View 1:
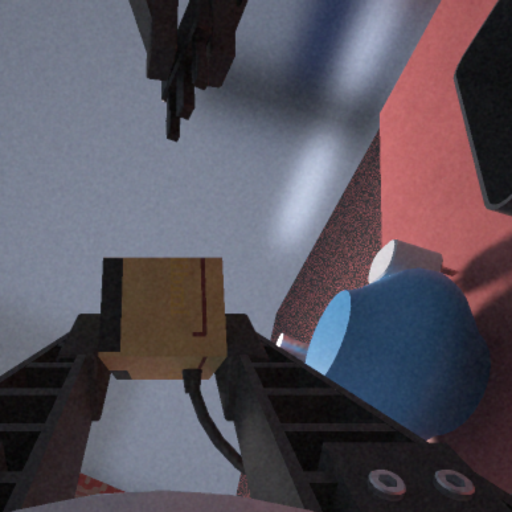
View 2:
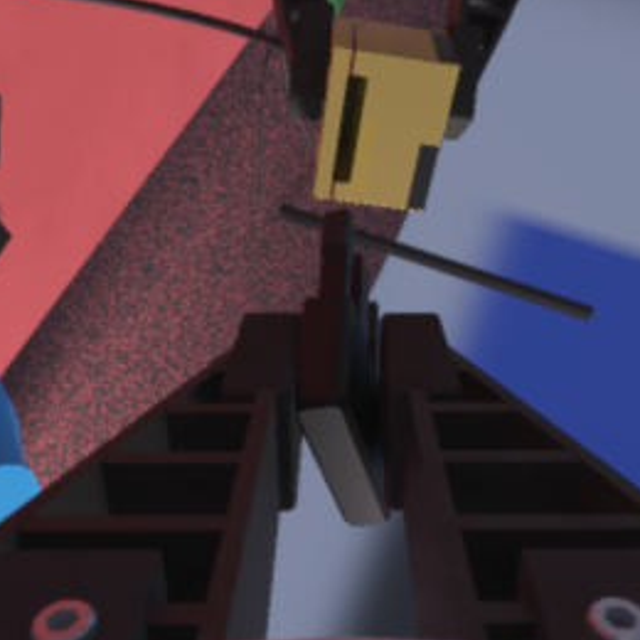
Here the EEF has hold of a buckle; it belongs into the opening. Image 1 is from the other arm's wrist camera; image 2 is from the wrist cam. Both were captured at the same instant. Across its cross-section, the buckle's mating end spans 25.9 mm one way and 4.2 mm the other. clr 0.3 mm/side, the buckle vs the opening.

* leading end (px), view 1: (185,112)
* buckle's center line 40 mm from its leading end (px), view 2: (346,460)
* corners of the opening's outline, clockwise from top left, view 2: (347,73), (368,77), (350,184), (331,181)
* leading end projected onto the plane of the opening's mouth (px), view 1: (189,284)
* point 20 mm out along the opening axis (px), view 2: (349,168)
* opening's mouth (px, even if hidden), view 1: (190,285)

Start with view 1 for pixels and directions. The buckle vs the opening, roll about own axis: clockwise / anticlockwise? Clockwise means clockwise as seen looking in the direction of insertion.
anticlockwise

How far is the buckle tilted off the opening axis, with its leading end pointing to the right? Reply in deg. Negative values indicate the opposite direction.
0
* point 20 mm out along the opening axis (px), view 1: (188,223)

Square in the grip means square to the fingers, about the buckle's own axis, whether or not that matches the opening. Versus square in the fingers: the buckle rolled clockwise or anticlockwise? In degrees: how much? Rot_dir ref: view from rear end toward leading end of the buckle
anticlockwise, 14°
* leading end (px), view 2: (353,264)
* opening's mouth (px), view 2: (348,131)

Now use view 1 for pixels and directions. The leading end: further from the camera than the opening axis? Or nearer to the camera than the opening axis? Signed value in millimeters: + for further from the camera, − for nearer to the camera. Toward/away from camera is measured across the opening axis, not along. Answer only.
-1
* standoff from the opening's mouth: 60 mm
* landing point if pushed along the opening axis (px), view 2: (350,127)

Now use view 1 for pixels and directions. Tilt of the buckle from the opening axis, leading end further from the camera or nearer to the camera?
nearer

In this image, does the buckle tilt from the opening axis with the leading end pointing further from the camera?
no
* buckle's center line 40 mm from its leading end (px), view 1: (184,39)

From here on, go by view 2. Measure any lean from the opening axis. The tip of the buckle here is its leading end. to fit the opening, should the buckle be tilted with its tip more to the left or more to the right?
left
